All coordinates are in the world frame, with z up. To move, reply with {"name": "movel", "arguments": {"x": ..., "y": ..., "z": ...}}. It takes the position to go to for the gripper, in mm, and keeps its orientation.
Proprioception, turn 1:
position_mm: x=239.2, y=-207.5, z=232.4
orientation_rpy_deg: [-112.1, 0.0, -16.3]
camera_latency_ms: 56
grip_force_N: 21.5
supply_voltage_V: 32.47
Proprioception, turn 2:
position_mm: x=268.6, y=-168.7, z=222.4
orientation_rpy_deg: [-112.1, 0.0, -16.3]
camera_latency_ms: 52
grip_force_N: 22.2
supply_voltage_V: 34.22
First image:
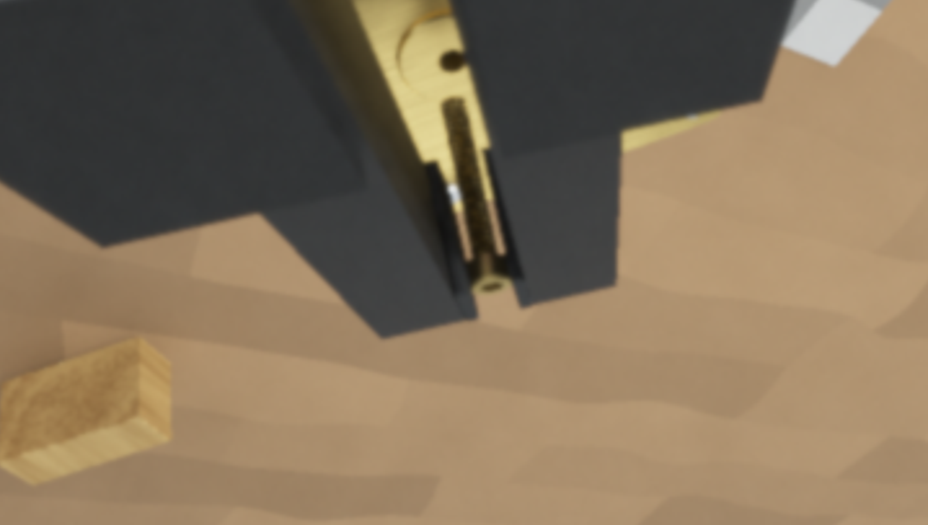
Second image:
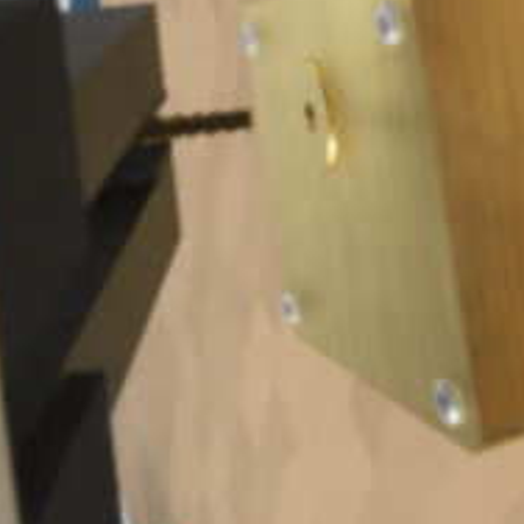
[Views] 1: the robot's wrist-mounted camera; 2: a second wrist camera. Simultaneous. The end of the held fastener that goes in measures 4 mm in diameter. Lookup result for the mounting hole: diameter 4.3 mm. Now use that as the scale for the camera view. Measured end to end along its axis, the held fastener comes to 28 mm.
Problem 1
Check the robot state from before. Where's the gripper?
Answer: x=268.6, y=-168.7, z=222.4

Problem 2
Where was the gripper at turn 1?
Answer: x=239.2, y=-207.5, z=232.4
